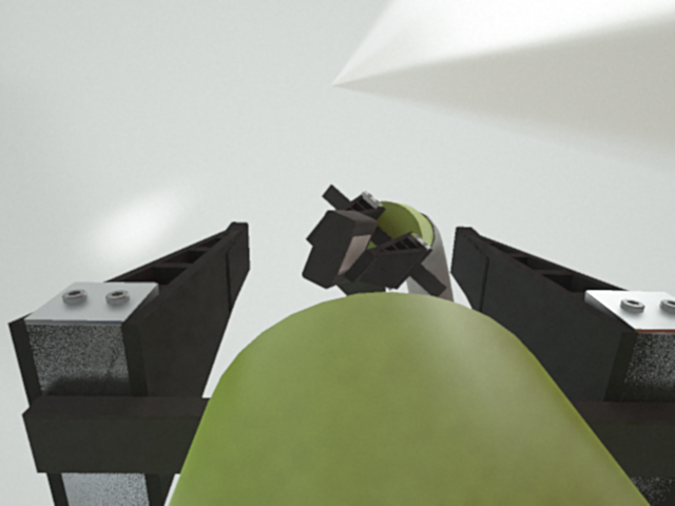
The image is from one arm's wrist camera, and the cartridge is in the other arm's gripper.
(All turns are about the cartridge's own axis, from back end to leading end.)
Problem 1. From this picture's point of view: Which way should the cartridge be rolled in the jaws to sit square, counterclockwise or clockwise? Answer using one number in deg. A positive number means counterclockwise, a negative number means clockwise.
-18
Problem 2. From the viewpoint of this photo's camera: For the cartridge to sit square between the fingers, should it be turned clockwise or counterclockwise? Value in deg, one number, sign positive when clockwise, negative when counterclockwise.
18
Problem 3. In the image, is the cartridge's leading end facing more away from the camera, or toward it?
Toward
